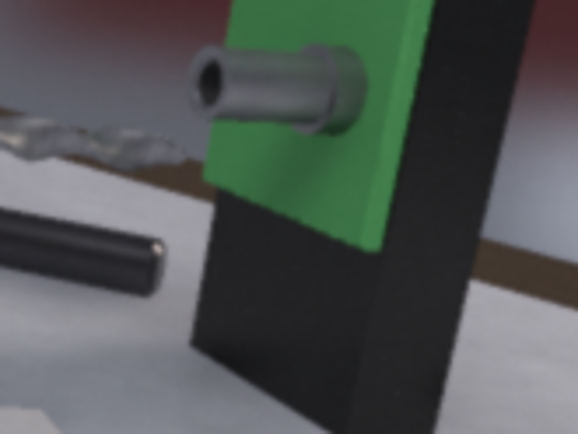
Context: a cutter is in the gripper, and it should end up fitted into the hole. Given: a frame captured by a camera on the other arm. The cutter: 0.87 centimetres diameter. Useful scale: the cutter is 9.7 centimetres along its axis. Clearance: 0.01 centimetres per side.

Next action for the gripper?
Tilt the cutter's tail end 4° toward the bottom of the picture and 6° further from the camera, pivoting on its leading end. Shift the cutter 1.5 cm toward the top of the picture and 0.5 cm further from the camera. Then slide it straight in.
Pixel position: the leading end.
(171, 155)
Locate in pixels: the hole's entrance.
(207, 83)
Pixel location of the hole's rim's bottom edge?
(205, 105)
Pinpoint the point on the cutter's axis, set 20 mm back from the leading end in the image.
(88, 145)
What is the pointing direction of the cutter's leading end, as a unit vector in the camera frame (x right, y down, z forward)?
[0.87, 0.04, 0.50]
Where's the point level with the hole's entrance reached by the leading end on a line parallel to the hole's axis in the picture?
(215, 156)
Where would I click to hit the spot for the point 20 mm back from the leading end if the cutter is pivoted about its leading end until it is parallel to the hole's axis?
(82, 151)
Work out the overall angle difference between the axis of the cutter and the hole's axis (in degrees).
7
